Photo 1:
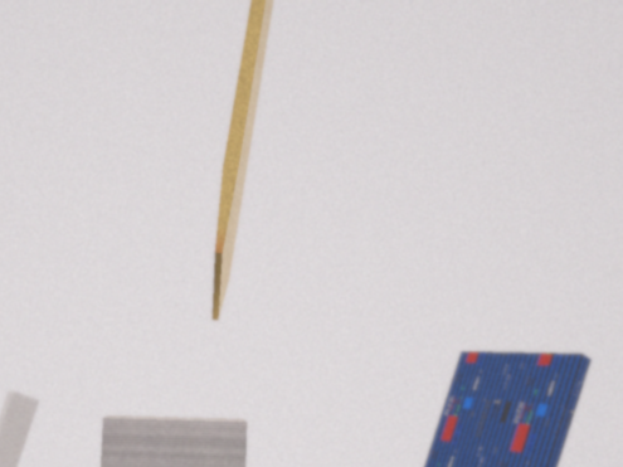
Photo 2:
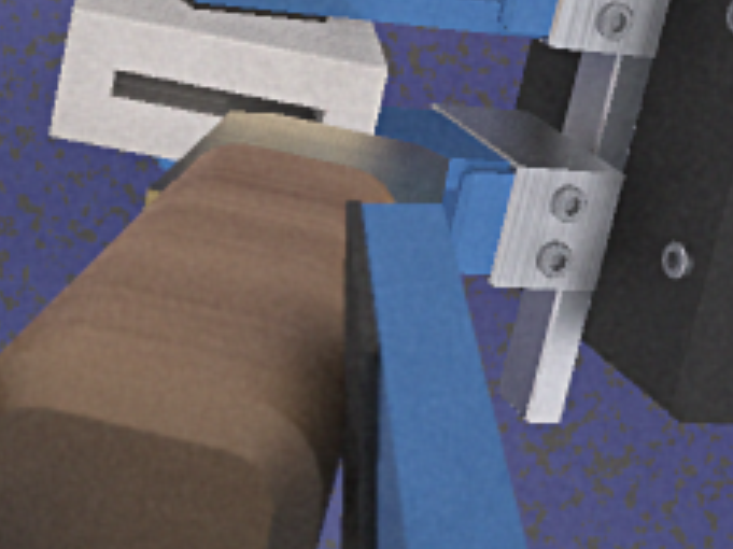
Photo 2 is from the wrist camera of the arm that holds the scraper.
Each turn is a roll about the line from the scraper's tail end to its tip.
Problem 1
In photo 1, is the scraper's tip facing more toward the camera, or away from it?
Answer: toward

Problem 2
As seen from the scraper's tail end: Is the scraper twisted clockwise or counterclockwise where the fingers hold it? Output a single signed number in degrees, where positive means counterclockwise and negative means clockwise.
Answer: -11

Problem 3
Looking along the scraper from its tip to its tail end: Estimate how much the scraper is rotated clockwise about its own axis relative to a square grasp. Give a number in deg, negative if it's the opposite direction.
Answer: -11

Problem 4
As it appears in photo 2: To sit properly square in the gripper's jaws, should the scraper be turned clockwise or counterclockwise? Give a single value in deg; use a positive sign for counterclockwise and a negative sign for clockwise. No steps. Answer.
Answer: +11
